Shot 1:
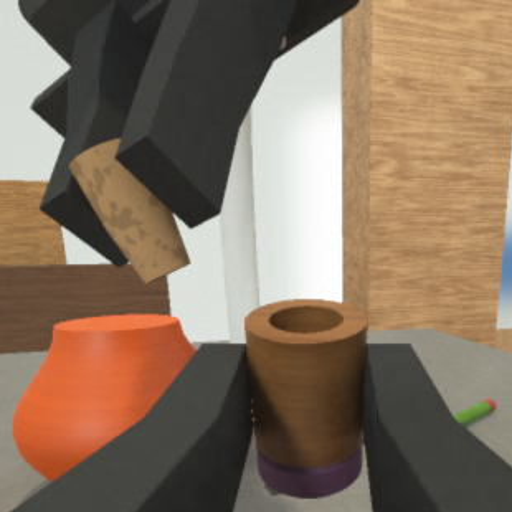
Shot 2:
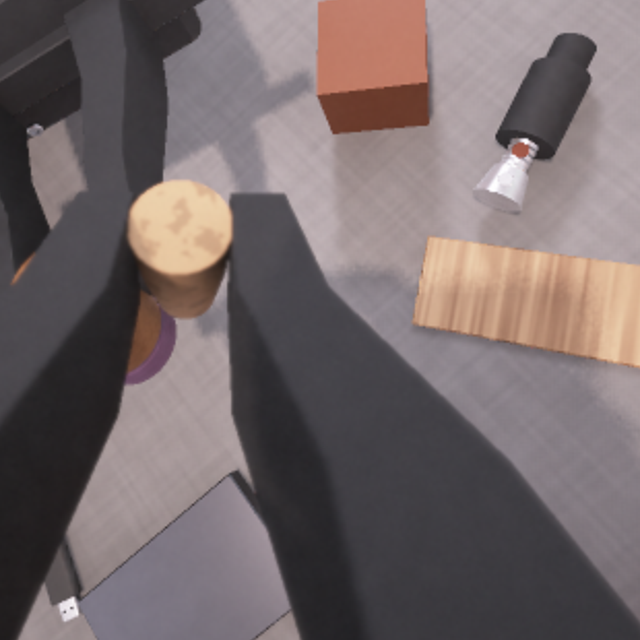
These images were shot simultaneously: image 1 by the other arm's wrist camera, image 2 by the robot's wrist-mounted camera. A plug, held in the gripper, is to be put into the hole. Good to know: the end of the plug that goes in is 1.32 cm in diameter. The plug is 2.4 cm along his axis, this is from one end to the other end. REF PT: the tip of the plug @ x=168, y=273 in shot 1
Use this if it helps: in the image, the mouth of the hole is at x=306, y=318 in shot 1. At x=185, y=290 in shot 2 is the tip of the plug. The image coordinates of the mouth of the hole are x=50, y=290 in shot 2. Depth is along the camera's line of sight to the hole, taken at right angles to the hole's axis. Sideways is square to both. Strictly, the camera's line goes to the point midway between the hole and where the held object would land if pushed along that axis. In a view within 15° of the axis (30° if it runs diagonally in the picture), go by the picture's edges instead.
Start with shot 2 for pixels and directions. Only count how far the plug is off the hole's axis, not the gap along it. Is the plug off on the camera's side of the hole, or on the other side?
the camera's side
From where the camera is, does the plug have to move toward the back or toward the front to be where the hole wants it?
back
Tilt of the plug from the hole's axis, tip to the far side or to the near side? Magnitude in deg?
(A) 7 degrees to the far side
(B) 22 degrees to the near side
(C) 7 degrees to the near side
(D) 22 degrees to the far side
D
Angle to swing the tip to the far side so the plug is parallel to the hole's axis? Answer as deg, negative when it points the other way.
-22
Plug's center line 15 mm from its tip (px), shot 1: x=130, y=201
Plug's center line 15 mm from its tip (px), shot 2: x=182, y=253
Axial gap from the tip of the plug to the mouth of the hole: 3.7 mm
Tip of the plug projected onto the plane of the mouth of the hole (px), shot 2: x=195, y=298
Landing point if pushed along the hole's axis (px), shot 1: x=171, y=290
